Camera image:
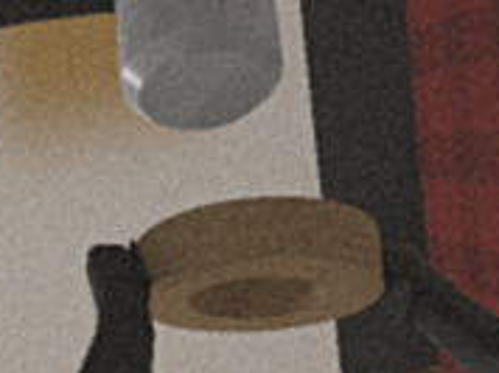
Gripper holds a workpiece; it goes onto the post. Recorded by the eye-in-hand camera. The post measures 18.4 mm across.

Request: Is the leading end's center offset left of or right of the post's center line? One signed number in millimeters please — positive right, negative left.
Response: 4.2
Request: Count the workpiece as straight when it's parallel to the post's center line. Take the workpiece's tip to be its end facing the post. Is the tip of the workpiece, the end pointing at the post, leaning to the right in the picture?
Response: Yes
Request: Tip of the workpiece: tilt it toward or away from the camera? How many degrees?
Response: Away, 7°
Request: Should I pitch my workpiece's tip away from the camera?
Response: Yes.
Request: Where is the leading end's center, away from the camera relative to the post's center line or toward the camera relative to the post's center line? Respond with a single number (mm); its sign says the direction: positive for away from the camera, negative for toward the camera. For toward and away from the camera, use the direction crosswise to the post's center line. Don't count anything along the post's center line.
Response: 34.1
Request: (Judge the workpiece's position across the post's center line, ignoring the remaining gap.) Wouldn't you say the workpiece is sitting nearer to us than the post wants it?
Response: No
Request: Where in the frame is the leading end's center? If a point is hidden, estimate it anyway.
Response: x=252, y=244
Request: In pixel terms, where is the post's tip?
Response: x=202, y=93
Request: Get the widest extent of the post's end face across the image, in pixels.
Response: 129
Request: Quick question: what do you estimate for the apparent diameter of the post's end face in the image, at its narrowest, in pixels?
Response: 77
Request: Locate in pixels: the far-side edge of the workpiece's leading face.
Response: x=254, y=282
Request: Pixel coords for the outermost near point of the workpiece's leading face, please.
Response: x=248, y=196
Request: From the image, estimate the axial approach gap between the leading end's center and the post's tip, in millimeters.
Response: 2.1
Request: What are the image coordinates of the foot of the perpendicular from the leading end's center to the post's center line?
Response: x=203, y=108
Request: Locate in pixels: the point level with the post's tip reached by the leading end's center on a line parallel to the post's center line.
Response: x=250, y=231
